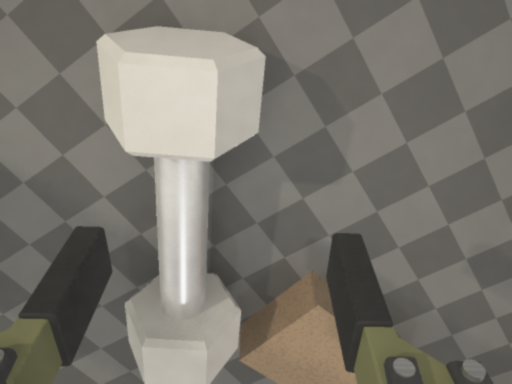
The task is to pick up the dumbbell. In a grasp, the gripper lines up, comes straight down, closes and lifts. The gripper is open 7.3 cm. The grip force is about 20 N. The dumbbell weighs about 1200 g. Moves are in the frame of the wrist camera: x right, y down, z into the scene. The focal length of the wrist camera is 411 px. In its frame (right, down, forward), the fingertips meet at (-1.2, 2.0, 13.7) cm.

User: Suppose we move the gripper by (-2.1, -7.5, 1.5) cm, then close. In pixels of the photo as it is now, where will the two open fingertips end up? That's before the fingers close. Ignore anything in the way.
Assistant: (65, 40) and (264, 46)

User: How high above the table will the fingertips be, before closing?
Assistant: 3.1 cm

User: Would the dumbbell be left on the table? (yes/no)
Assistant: yes
